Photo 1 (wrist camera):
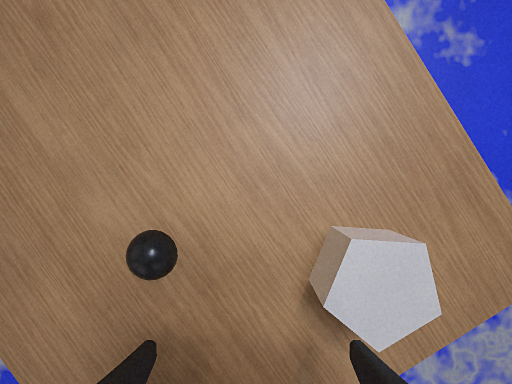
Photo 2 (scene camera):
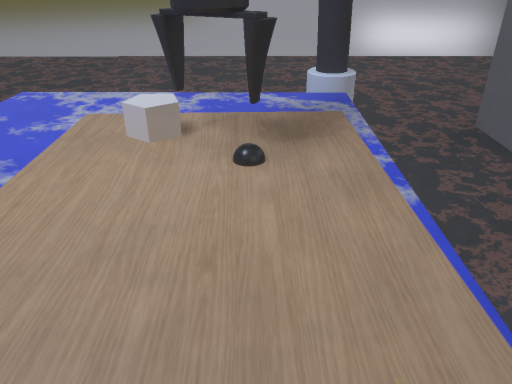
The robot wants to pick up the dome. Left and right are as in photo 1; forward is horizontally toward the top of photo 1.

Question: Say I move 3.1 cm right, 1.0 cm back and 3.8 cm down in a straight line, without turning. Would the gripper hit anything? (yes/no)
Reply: yes
